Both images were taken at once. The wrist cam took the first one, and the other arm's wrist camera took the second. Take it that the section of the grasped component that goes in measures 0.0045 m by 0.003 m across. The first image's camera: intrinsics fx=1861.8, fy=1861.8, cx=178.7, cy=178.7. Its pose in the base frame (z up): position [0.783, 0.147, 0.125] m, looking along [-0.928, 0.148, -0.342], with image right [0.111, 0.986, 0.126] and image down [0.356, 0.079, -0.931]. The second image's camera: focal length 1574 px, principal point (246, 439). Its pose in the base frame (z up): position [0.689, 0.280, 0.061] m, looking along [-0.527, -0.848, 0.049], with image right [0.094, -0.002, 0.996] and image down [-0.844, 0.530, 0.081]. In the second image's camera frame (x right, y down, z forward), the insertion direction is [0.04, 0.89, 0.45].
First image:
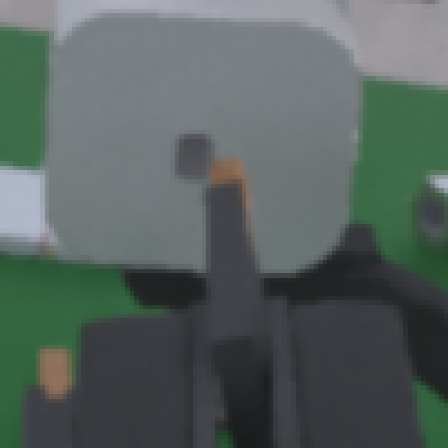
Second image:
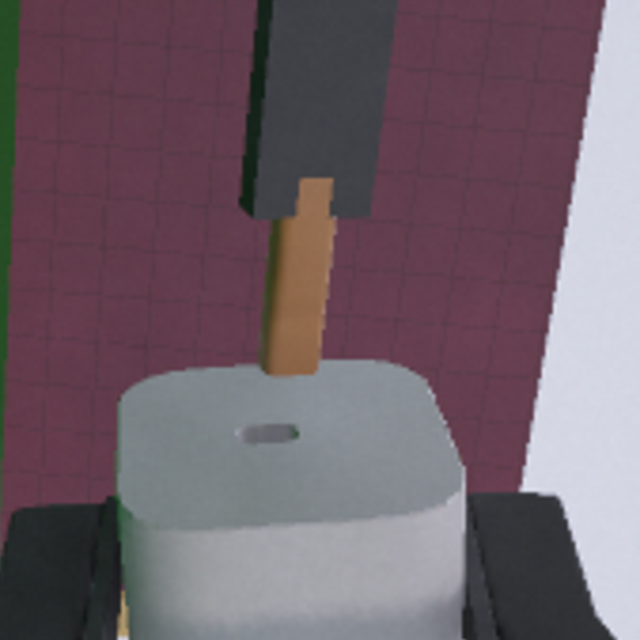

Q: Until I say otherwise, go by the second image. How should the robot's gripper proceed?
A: Swing the grasped component's tail end 7.5° to the left, pivoting on its tip. Turn it 15.4° clockwise, as seen from its tail end. Move the grasped component 1.7 mm to the left and 3.0 mm away from the viewer. Then push it straight in.
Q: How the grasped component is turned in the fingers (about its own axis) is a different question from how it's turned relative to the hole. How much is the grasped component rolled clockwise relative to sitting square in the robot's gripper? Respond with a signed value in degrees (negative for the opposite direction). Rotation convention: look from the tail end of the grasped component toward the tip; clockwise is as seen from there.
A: -7.9
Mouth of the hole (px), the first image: (193, 157)
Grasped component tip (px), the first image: (229, 181)
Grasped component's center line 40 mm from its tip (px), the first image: (243, 384)
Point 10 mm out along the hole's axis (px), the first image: (194, 210)
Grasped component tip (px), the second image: (287, 368)
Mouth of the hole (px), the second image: (268, 433)
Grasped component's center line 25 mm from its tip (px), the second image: (323, 36)
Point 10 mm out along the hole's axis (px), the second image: (263, 317)
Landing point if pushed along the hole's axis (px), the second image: (289, 449)
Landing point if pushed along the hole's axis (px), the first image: (228, 145)
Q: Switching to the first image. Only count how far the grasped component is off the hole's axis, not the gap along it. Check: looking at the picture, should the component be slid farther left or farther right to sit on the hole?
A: Farther left
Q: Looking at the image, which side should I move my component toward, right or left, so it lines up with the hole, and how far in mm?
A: Left, 3.2 mm
